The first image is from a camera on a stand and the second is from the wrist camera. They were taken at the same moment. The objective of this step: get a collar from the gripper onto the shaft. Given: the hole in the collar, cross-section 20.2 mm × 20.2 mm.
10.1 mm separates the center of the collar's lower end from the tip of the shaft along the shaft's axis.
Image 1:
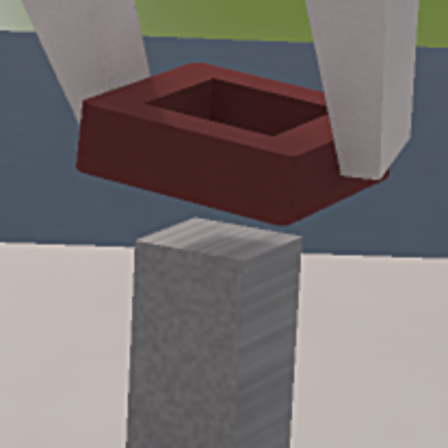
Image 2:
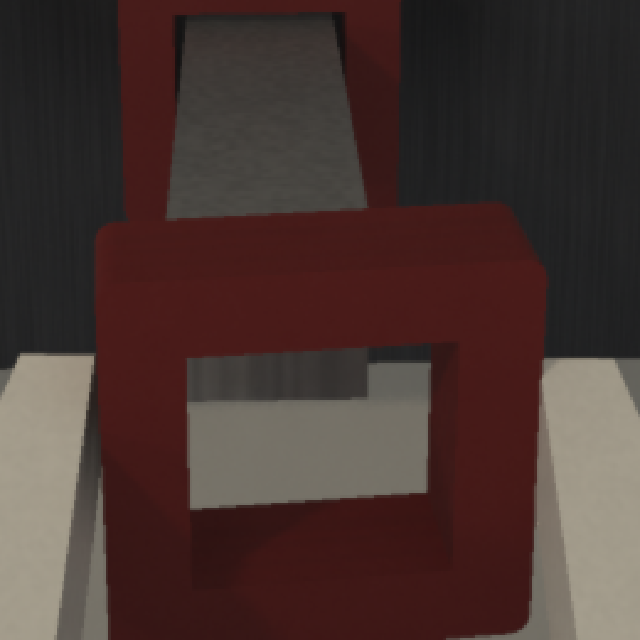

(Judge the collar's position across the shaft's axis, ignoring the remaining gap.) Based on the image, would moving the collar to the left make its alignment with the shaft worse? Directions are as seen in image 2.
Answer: No
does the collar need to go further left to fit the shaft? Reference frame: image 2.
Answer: yes
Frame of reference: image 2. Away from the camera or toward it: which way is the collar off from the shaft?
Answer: away
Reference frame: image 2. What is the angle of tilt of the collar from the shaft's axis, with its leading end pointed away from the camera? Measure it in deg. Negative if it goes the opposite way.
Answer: -2.0
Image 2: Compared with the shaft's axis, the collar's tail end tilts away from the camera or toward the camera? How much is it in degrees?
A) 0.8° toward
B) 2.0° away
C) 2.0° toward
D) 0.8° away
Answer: B
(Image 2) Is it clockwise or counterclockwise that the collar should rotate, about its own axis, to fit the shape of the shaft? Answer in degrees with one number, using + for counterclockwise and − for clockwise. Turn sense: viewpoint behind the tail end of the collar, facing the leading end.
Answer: 0.0
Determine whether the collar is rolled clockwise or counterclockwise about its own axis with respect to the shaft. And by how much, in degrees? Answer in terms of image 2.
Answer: 0.0°
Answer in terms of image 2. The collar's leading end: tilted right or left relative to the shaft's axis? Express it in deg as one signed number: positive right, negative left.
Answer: -4.8
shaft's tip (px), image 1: (219, 238)
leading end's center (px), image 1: (234, 174)
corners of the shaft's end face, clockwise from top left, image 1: (135, 240), (195, 217), (302, 236), (245, 260)
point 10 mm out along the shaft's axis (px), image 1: (223, 169)
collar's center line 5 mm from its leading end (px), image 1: (238, 139)
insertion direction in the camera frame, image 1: [-0.04, 0.98, 0.22]
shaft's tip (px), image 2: (268, 311)
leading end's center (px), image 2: (306, 394)
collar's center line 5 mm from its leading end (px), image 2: (315, 430)
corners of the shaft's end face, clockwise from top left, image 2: (166, 221), (369, 218), (367, 398), (170, 402)
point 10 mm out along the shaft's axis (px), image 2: (271, 372)
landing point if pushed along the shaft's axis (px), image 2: (302, 332)
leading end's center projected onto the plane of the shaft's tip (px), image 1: (230, 244)
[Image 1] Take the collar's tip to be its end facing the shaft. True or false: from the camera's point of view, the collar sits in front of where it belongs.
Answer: True
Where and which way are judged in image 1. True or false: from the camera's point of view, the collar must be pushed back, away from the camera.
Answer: True
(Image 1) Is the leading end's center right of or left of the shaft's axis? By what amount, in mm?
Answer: right, 1.6 mm
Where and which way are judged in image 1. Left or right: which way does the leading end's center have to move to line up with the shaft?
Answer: left
